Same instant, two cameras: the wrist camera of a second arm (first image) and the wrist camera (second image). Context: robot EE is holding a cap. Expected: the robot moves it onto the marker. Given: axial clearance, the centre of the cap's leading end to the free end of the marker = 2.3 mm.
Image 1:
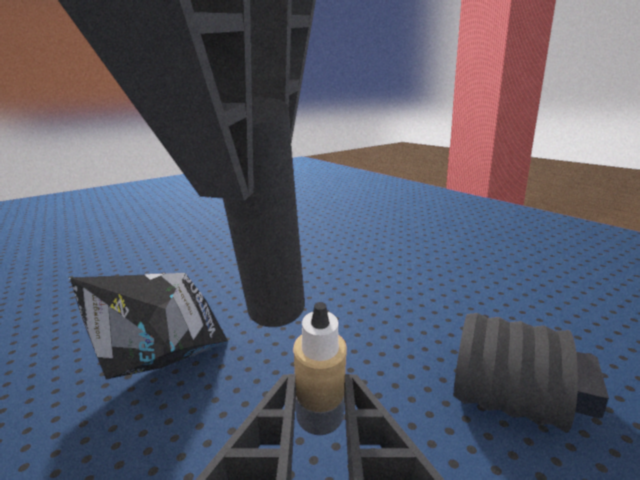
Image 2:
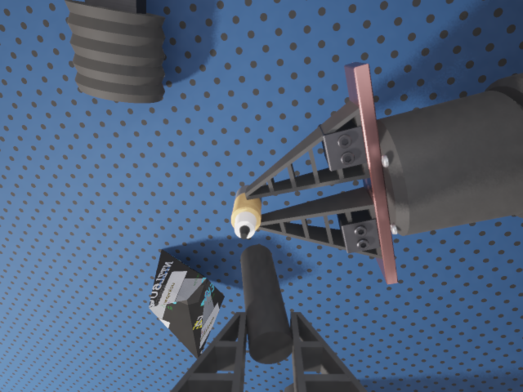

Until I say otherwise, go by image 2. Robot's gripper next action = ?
Tilt the cap's back end 8 degrees to the left, pivoting on its leading end. Shift the cap 6.5 mm to the left and 9.3 mm nearer to the camera. Then push it straight on.
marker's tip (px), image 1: (320, 305)
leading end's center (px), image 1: (276, 305)
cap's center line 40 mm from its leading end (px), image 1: (254, 158)
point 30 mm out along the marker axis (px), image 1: (320, 200)
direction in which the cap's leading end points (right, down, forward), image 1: [0.04, 0.79, 0.61]
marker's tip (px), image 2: (243, 236)
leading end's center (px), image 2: (256, 257)
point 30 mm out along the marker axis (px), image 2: (238, 279)
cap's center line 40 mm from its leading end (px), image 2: (267, 325)
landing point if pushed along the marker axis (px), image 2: (256, 254)
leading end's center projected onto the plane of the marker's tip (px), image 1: (276, 312)

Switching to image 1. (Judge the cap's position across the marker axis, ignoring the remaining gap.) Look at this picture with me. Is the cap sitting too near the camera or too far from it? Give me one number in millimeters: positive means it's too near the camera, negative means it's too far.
+1.9 mm

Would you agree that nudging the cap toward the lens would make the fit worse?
Yes
